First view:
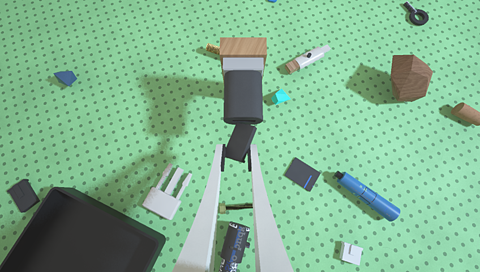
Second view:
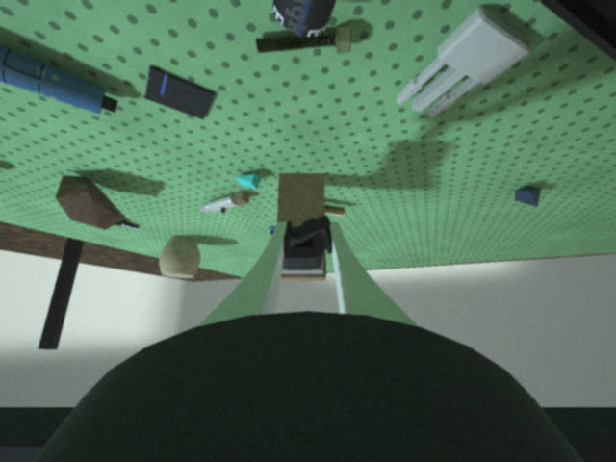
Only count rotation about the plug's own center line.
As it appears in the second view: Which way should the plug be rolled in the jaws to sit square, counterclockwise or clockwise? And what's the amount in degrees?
clockwise, 29°
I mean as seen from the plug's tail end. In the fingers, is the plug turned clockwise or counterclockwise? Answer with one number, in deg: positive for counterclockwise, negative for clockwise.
29
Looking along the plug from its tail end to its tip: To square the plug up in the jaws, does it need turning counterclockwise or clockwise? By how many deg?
clockwise, 29°
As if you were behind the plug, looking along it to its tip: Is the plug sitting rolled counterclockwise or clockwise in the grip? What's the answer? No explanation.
counterclockwise
